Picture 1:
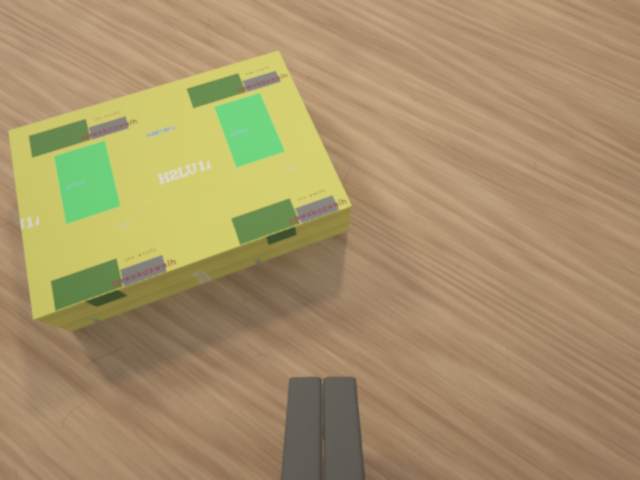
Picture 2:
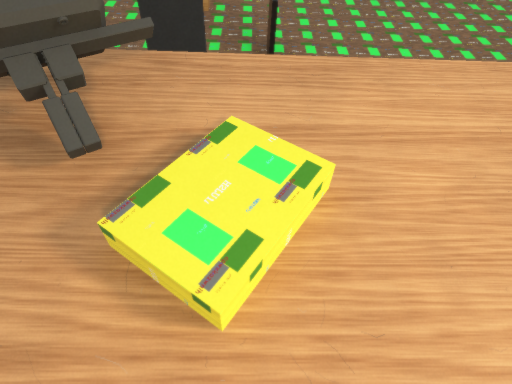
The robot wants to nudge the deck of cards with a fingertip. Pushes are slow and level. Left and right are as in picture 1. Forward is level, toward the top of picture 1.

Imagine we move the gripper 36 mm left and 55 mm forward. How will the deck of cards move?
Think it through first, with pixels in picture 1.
The push goes from (322, 396) to (209, 216).
In picture 1, it goes mostly up.
The center of mass is at (182, 181). Projected to the push's height, it's at (177, 174).
The push's line passes through the center of mass.
Pushing up, through the center of mass, slides it with almost no turn.
Answer: It slides along with almost no turn.
